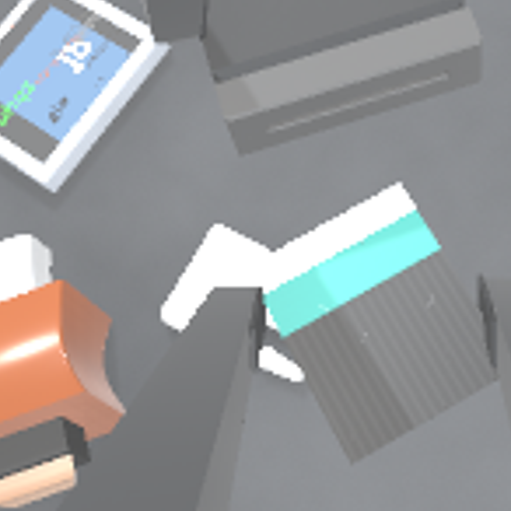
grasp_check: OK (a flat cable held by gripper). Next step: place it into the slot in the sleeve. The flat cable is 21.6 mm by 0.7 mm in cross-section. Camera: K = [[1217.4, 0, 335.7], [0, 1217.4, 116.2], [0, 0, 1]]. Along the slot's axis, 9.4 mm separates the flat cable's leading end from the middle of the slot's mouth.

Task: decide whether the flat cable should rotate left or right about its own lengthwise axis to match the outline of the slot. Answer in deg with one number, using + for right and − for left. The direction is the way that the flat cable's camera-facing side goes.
+2

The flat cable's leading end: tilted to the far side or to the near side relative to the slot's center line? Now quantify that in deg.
Far side, 1°

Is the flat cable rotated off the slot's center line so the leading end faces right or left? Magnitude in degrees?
Left, 12°

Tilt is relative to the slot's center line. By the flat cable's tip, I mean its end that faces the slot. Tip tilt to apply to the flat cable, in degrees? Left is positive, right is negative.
-12°

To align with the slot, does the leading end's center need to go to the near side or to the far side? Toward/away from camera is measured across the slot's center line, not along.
Near side

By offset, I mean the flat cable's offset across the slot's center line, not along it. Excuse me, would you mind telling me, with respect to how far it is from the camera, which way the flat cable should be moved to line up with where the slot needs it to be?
Nearer the camera
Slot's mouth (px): [358, 101]
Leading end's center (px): [323, 226]
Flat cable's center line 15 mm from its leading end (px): [383, 328]
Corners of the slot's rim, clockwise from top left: [267, 126], [447, 71], [447, 76], [269, 131]
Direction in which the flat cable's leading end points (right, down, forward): [-0.47, -0.76, 0.45]
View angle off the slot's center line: 63°
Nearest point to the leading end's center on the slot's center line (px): [382, 170]
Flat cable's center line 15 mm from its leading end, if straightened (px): [359, 340]
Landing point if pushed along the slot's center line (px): [302, 160]
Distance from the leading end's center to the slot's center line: 0.014 m
